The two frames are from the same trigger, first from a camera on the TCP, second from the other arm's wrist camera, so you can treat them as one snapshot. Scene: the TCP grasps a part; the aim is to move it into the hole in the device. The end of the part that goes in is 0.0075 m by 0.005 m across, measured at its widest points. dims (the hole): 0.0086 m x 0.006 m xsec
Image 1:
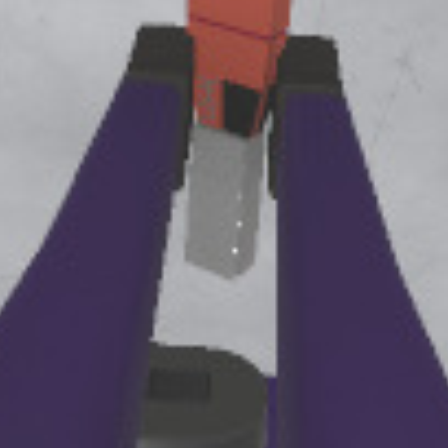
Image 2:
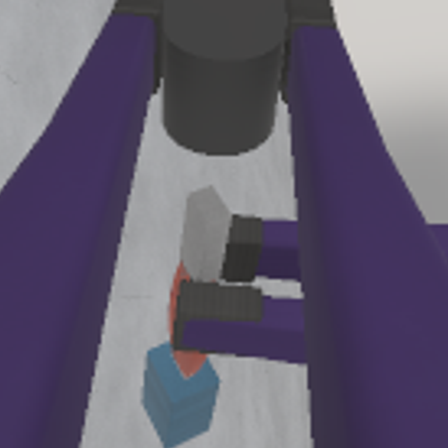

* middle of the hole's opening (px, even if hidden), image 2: (215, 103)
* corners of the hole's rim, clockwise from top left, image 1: (149, 368), (211, 371), (209, 402), (144, 399)
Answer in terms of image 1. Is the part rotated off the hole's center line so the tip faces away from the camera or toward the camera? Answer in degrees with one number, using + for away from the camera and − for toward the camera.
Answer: -4
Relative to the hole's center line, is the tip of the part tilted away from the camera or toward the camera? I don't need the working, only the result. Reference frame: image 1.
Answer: toward
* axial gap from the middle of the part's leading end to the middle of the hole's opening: 20 mm
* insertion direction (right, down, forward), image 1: [-0.05, 0.89, 0.46]
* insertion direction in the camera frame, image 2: [0.06, -0.74, -0.67]
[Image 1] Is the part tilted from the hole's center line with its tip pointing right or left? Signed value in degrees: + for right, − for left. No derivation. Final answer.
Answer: -1
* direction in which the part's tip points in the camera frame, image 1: [-0.08, 0.91, 0.40]
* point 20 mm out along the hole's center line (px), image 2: (210, 182)
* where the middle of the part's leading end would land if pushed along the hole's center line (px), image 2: (214, 124)
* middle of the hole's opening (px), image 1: (178, 385)
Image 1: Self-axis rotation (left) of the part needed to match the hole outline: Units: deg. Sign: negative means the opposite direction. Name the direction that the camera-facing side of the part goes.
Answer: -31
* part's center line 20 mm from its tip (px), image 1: (230, 118)
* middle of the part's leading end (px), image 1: (219, 263)
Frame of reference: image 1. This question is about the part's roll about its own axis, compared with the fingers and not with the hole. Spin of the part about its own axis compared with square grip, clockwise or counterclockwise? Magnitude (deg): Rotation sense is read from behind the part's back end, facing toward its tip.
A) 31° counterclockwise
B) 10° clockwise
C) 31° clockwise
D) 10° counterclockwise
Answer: C
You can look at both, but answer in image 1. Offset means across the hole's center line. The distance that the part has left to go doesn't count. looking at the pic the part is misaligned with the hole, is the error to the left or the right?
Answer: to the right
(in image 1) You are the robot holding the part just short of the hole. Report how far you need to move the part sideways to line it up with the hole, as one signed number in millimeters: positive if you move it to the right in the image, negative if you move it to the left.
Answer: -5 mm
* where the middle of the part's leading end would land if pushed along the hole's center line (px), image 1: (214, 387)
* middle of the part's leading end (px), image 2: (209, 203)
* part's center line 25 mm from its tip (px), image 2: (196, 285)
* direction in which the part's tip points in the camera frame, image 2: [0.13, -0.75, -0.65]
